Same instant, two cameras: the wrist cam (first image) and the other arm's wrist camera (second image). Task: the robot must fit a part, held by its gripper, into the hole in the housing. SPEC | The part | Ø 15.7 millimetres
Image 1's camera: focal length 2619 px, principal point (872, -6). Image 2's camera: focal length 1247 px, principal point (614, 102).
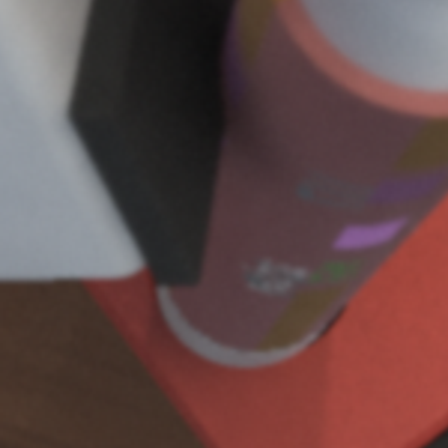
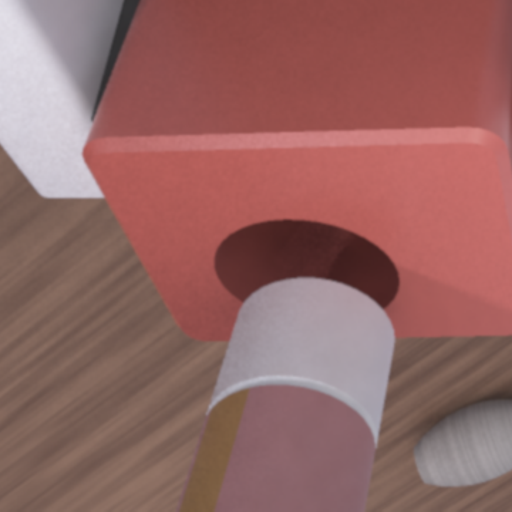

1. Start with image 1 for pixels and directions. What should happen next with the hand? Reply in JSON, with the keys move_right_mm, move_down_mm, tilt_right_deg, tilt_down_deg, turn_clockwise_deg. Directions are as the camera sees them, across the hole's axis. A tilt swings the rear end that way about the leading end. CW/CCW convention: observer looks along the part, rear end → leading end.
{"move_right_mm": -0.1, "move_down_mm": -2.1, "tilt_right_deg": -9, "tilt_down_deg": 5, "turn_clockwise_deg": 0}
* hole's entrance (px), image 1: (254, 256)
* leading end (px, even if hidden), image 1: (248, 278)
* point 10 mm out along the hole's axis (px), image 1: (242, 252)
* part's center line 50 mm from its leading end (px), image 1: (298, 191)
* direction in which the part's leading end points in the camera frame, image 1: [-0.29, 0.22, 0.93]
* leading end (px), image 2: (317, 326)
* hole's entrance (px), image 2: (307, 274)
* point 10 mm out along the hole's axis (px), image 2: (289, 359)
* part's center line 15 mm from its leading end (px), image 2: (287, 448)
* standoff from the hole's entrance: 5.5 mm
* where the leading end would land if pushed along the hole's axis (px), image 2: (326, 281)
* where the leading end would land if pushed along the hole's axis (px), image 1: (254, 280)

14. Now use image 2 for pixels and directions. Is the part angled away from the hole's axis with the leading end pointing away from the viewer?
yes

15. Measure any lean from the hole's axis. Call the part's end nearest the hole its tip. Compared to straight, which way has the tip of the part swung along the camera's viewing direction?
Away from the camera
